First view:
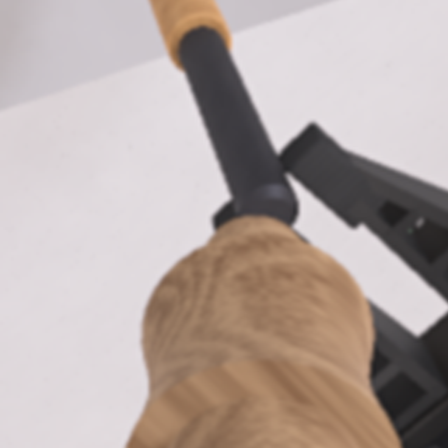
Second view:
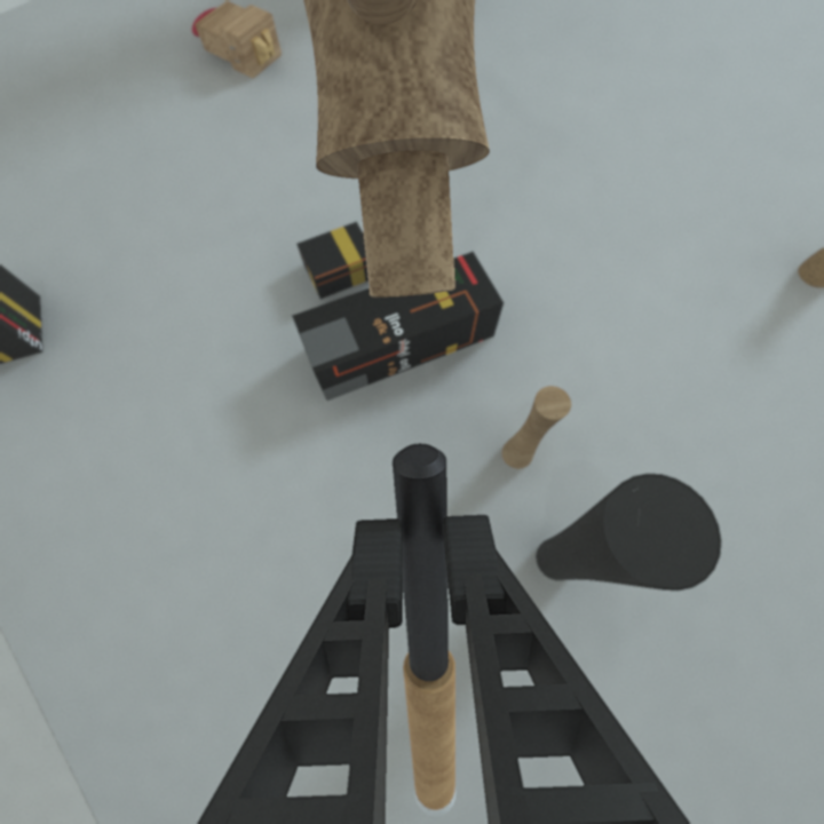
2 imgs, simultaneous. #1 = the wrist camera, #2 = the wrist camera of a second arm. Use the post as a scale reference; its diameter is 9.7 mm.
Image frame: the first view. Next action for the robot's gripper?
Tilt the held part's rear end 7° right and 12° away from the camera, pivoting on its leading end. Move the held part 4.8 mm right and 10.8 mm away from the camera. Then slide it straight on.
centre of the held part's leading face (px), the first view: x=254, y=266
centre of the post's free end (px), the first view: x=271, y=217
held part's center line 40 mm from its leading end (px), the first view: x=260, y=437
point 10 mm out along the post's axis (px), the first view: x=286, y=252
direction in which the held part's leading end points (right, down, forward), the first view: [-0.01, -0.50, 0.86]
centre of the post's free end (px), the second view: x=419, y=454
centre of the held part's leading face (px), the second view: x=412, y=292
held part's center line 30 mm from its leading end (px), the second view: x=396, y=87
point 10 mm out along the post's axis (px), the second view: x=416, y=405
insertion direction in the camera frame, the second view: [0.05, 0.85, 0.52]
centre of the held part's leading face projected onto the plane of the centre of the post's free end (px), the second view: x=418, y=418
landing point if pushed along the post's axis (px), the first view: x=219, y=172
